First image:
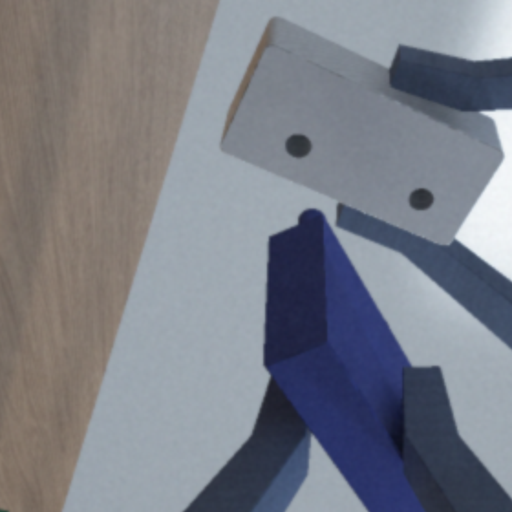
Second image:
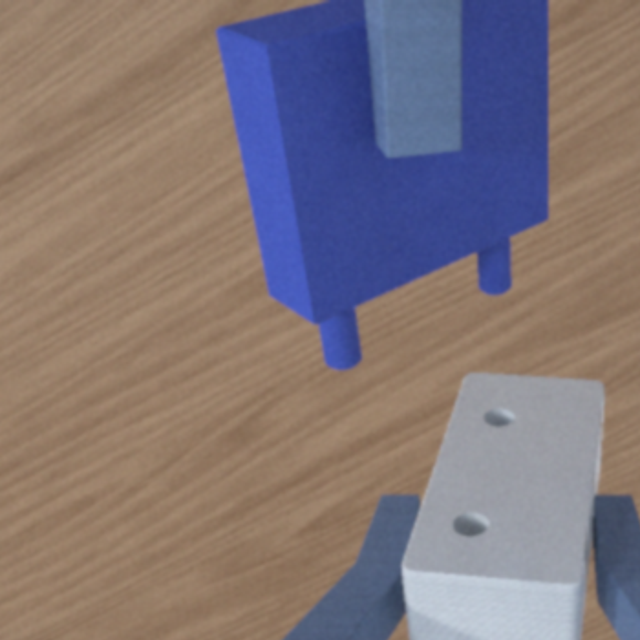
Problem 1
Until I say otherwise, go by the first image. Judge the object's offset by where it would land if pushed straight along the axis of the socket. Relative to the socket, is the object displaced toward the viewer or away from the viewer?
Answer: Away from the viewer

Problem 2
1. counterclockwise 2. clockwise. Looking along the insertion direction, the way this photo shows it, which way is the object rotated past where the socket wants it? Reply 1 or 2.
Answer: 2

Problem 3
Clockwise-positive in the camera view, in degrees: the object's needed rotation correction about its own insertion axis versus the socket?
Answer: -39°

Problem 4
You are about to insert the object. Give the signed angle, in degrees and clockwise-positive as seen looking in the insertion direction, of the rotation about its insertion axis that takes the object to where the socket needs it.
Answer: -39°

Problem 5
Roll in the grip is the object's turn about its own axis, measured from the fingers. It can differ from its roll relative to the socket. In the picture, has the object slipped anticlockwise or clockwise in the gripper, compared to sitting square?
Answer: anticlockwise

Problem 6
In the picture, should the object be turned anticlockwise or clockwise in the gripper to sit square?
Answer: clockwise

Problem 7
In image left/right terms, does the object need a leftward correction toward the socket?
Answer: No

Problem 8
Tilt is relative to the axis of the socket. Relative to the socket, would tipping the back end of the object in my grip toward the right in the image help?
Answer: No

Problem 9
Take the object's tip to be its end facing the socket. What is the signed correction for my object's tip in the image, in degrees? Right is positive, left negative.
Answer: 2°
